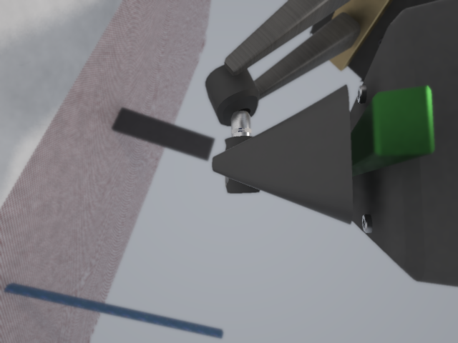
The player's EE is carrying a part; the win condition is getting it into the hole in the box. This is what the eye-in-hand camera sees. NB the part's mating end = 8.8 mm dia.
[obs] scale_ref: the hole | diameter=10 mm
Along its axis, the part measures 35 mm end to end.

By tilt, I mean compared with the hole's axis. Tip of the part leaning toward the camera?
Yes

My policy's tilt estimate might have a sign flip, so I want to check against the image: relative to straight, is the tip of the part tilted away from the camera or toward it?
The tip is tilted toward the camera.

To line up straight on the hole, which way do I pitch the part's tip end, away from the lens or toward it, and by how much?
Away from the lens, 6°

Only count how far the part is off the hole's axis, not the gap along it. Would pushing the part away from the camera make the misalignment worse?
No

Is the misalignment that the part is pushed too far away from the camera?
No

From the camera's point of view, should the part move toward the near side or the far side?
Toward the far side.

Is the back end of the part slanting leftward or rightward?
It slants leftward.
